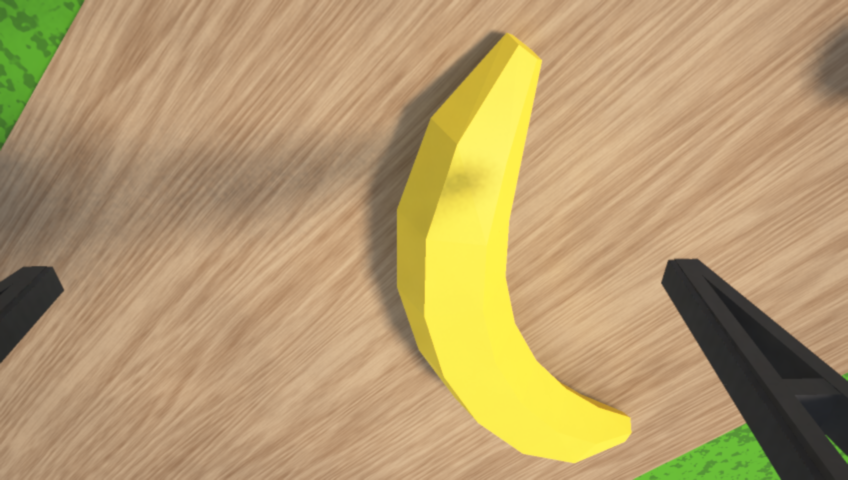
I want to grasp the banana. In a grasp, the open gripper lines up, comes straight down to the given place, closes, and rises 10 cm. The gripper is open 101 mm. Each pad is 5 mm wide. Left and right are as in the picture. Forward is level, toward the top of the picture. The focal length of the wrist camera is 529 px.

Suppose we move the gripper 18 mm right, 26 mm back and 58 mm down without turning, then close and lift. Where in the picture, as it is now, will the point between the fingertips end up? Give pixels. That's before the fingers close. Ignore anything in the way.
(447, 223)

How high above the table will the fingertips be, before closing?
11 mm

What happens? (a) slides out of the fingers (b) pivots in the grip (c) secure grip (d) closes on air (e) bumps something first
c
